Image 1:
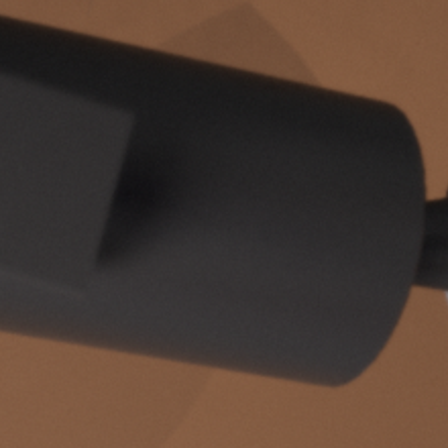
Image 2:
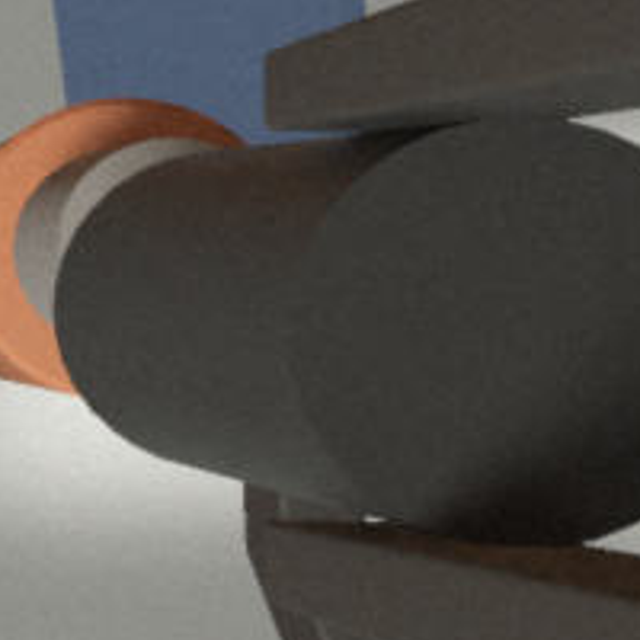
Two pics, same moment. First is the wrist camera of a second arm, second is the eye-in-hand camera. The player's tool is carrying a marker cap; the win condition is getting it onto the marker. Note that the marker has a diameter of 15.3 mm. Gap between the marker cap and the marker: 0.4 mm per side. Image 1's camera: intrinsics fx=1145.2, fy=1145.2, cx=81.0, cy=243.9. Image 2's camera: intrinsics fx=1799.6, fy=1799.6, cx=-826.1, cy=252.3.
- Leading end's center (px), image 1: (353, 244)
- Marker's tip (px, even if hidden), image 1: (351, 244)
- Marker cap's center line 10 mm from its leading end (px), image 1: (211, 216)
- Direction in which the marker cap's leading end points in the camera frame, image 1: [0.96, 0.18, 0.20]
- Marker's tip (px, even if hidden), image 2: (210, 234)
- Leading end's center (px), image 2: (218, 309)
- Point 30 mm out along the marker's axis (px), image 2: (381, 204)
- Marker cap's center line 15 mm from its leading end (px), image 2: (351, 320)
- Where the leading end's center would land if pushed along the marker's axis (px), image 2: (210, 310)
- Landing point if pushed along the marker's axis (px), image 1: (379, 244)
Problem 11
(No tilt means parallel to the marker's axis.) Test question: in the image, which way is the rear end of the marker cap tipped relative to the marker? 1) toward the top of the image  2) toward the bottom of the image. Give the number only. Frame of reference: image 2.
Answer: 2
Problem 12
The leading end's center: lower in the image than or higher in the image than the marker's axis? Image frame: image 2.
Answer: Lower
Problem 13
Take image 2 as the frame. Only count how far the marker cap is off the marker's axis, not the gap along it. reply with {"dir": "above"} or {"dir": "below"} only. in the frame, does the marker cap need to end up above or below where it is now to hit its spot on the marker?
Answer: {"dir": "above"}
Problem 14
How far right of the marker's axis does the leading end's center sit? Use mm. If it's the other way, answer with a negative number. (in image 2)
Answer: -0.1
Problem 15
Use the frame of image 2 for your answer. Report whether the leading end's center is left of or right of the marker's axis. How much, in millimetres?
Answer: 0.1 mm left
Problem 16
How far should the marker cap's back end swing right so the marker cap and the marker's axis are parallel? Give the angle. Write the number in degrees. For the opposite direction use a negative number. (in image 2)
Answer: -10.4
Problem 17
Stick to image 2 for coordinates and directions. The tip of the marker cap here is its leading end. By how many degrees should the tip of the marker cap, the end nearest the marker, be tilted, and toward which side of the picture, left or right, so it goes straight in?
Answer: 10.4° to the right
